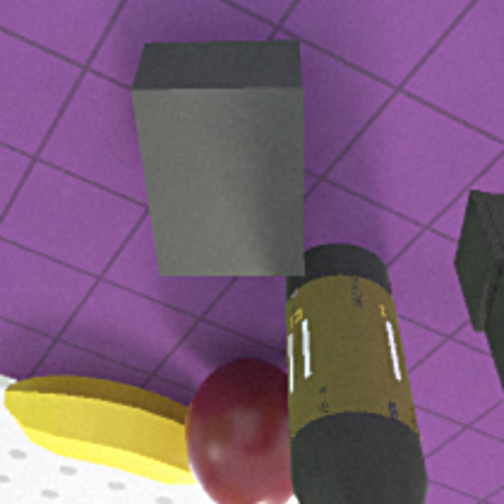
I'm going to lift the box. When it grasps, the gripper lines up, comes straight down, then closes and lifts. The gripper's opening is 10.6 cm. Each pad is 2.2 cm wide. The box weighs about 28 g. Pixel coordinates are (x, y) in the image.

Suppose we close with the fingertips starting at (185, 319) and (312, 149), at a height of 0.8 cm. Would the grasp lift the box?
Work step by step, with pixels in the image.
Way in: a finger hits the box at (303, 179).
Answer: No.
